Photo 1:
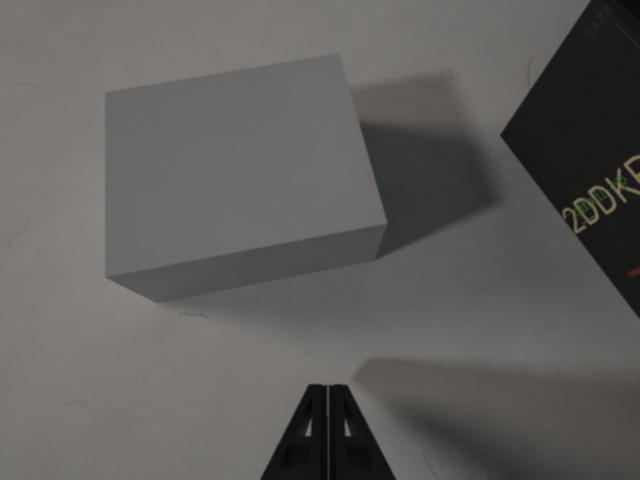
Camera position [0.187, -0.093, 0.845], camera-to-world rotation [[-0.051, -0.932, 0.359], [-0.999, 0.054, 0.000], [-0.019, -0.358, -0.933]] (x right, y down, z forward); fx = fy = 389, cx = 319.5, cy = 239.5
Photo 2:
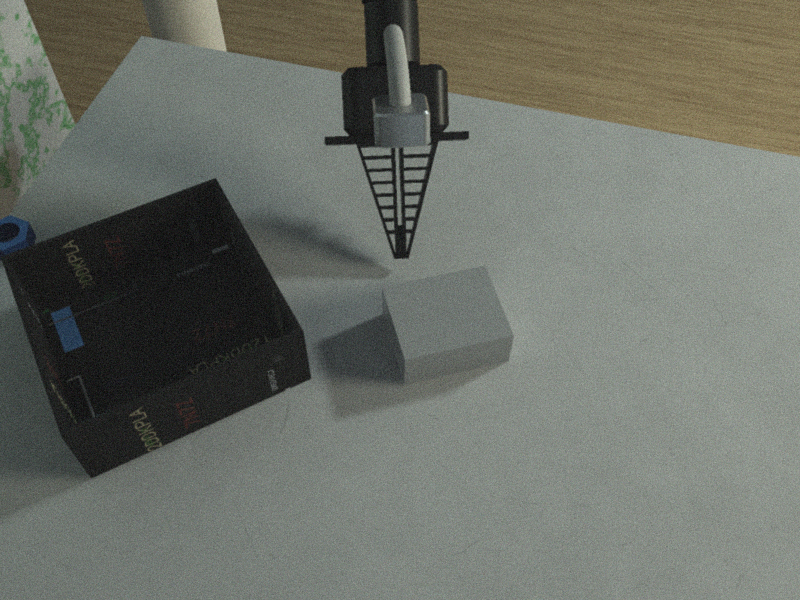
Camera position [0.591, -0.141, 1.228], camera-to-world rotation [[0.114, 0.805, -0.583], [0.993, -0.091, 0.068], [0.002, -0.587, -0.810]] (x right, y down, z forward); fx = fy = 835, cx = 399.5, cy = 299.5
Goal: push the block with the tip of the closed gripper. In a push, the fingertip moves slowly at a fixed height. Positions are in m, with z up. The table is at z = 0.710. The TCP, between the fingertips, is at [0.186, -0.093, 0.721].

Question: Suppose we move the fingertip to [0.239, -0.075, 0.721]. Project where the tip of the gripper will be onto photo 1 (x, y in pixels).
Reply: [266, 231]

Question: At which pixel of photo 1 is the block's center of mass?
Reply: [246, 180]

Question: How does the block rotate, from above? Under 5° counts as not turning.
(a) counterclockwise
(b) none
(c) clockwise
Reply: b

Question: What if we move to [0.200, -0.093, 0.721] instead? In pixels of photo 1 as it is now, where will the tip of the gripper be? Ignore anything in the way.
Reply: [326, 345]
